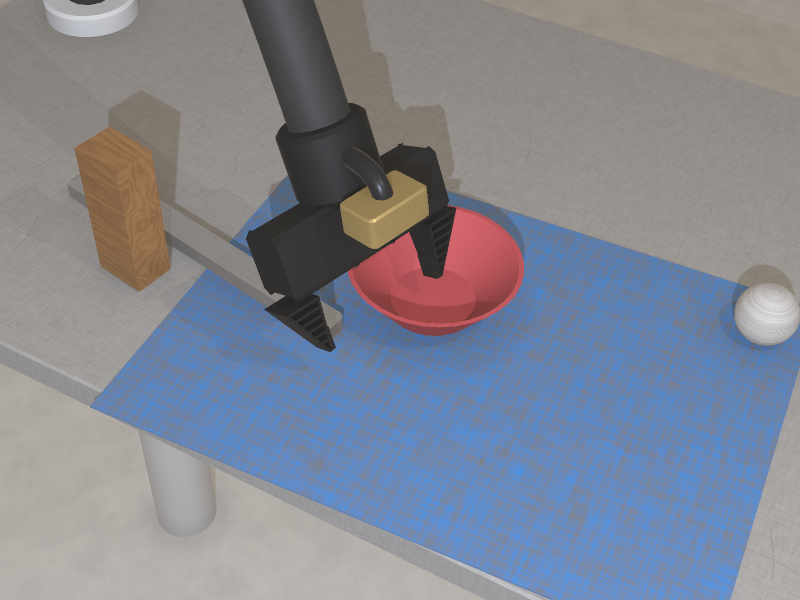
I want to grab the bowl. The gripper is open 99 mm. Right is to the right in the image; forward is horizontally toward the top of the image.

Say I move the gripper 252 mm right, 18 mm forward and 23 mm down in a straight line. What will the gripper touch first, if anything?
The bowl
